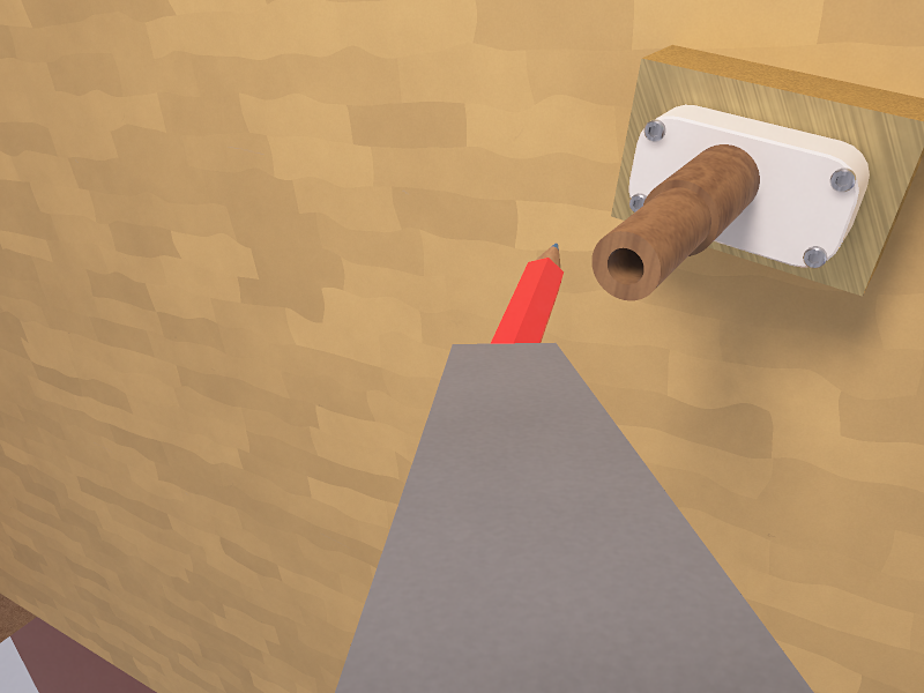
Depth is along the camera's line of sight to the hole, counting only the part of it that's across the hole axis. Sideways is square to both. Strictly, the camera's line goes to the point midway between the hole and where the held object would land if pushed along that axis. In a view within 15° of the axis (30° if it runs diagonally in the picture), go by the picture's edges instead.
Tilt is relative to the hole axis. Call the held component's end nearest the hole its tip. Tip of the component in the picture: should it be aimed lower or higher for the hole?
lower

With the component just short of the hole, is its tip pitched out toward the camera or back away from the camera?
Back away from the camera

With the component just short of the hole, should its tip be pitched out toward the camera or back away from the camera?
Out toward the camera

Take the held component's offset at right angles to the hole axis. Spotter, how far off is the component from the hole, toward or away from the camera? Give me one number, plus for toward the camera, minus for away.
-3.3 mm

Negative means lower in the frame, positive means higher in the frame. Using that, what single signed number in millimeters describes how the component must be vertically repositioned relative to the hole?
-14.4 mm
